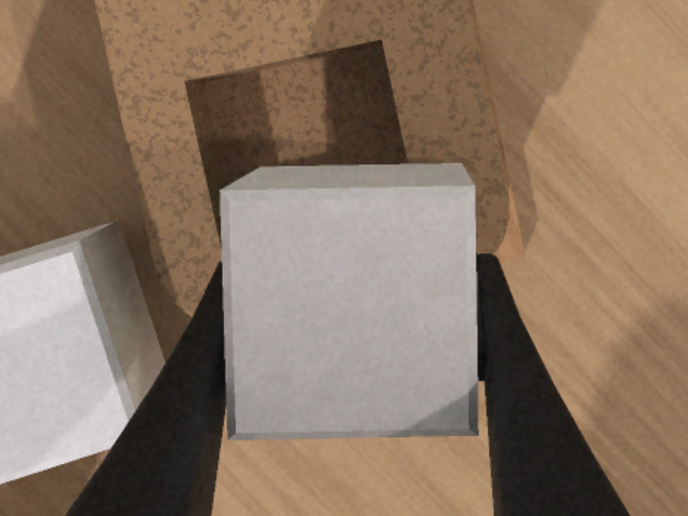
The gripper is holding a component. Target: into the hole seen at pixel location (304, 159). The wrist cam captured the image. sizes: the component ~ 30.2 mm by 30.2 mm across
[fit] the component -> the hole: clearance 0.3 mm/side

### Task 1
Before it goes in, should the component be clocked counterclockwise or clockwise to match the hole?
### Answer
counterclockwise

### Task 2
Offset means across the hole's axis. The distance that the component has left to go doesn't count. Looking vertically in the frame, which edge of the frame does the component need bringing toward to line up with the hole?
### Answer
The top edge

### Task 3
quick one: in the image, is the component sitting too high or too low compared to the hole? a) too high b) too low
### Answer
b

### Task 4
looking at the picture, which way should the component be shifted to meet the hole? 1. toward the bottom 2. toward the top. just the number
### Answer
2

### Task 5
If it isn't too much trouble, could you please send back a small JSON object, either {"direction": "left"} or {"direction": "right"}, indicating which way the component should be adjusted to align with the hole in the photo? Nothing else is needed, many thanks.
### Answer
{"direction": "left"}
